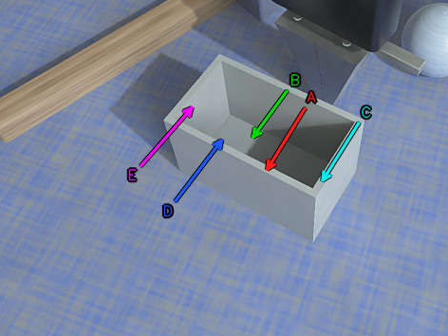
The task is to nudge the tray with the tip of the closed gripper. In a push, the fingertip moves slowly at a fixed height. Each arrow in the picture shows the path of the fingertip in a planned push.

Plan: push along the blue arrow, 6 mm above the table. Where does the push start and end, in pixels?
From (175, 200) to (221, 140)

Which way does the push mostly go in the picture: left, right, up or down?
up

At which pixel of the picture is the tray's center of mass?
(266, 151)

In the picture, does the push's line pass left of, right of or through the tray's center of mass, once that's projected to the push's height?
Left of it

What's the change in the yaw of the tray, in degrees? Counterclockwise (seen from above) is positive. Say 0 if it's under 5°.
-34
